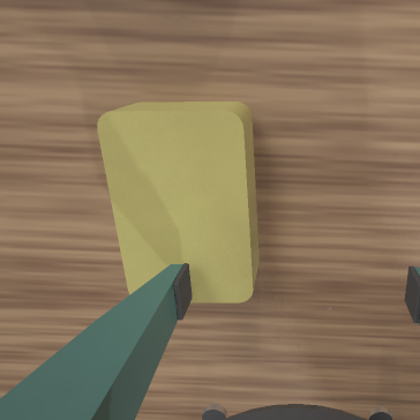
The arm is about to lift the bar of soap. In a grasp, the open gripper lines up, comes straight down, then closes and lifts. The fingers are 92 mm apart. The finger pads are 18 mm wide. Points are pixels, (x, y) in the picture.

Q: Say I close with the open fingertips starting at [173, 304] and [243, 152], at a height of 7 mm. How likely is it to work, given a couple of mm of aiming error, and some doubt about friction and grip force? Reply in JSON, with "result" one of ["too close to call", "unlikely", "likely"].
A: {"result": "unlikely"}
